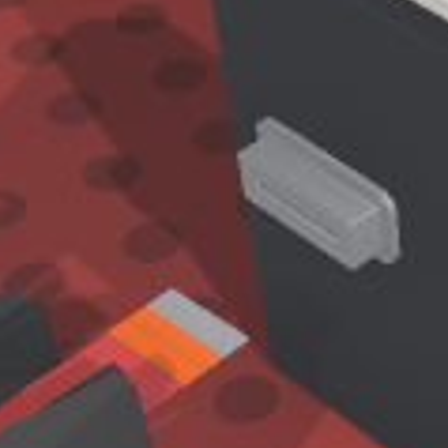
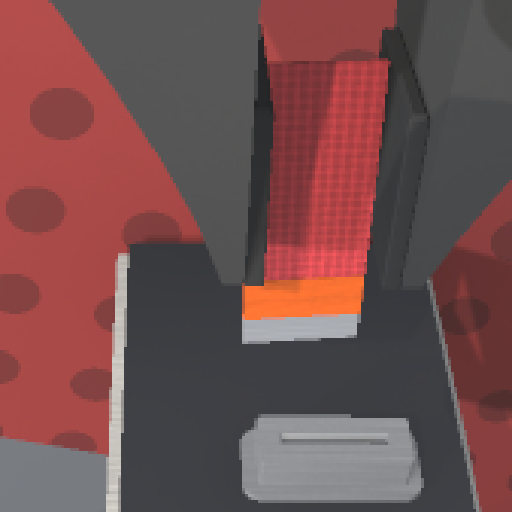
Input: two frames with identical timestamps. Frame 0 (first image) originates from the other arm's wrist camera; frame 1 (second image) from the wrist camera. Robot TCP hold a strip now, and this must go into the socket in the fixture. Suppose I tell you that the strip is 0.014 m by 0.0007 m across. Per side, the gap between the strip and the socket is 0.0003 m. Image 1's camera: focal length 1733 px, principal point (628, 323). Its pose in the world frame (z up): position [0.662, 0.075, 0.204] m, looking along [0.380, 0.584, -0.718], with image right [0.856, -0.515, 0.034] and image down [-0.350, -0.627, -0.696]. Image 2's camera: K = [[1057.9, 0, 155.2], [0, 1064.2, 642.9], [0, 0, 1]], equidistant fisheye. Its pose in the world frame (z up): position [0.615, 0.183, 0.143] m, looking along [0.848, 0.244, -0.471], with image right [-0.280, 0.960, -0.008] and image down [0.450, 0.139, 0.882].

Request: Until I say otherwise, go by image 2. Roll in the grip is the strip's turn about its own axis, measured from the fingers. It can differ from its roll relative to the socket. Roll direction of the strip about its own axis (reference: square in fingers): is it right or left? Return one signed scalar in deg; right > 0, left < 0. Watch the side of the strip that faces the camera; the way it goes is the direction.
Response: 5

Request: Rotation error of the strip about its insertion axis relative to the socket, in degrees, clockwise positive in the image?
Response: -5

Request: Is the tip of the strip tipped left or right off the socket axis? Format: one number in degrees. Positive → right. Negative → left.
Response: 1

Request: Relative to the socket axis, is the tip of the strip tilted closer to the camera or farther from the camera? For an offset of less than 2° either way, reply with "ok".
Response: ok
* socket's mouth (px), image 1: (295, 211)
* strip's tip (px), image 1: (209, 313)
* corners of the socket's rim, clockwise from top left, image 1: (257, 182), (333, 233), (334, 240), (258, 189)
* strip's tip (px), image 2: (299, 338)
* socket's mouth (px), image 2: (335, 438)
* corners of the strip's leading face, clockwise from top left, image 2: (242, 340), (355, 333), (356, 337), (243, 343)
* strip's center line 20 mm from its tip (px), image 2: (309, 210)
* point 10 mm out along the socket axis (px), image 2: (342, 390)
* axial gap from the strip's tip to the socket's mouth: 19.5 mm
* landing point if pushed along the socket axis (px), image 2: (289, 438)
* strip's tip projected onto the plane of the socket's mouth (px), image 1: (328, 233)

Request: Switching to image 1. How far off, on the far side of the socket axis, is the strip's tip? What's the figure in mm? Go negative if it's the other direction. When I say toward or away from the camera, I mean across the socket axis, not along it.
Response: -4.1

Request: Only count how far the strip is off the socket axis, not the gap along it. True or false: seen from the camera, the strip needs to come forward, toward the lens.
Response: False
